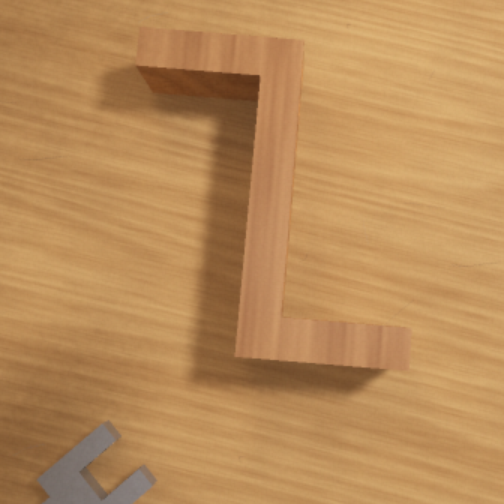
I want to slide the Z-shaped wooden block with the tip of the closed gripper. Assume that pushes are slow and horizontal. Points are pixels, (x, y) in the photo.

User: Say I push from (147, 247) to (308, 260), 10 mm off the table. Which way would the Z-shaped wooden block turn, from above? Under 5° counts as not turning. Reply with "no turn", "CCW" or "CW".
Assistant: CCW
